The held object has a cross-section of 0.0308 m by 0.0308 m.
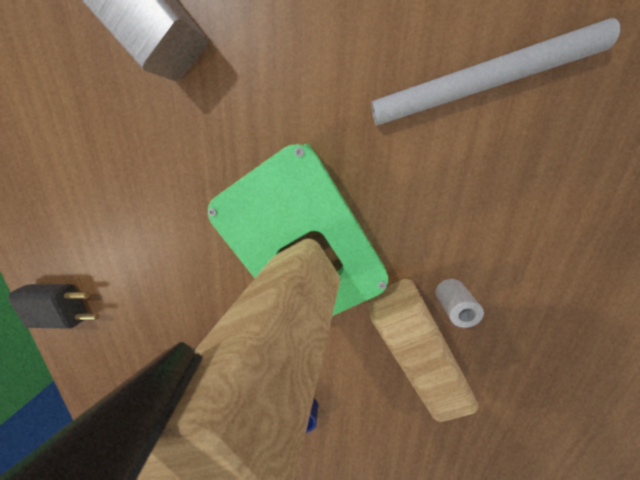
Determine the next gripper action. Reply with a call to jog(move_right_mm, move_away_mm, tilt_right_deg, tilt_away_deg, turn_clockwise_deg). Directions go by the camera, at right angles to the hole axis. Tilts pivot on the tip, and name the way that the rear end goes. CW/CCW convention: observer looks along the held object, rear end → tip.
jog(1.1, -1.1, 6, -2, 0)

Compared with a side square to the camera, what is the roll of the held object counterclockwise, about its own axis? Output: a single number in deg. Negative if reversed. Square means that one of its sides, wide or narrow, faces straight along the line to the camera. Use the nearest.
-33
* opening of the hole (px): (309, 262)
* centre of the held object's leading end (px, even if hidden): (305, 270)
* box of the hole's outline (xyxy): [271, 226, 348, 294]
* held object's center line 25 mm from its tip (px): (291, 297)
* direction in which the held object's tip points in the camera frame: [0.20, -0.37, 0.91]
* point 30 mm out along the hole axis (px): (301, 292)
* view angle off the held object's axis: 32°
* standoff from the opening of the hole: 8.1 mm
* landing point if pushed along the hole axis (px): (307, 263)
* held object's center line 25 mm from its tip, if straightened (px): (297, 298)
